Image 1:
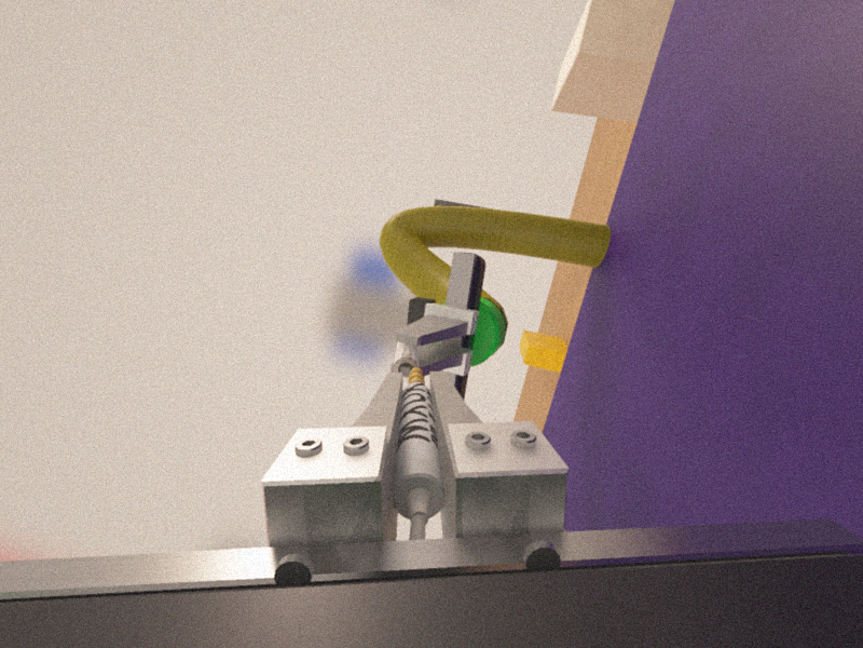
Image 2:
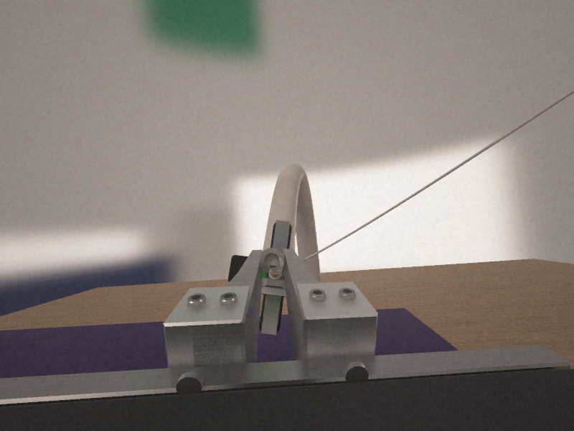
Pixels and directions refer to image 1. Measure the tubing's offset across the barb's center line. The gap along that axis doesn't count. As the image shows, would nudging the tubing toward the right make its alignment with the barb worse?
No

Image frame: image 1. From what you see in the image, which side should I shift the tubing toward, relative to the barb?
The right

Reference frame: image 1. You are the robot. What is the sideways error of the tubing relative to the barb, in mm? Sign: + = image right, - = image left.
-5.1 mm
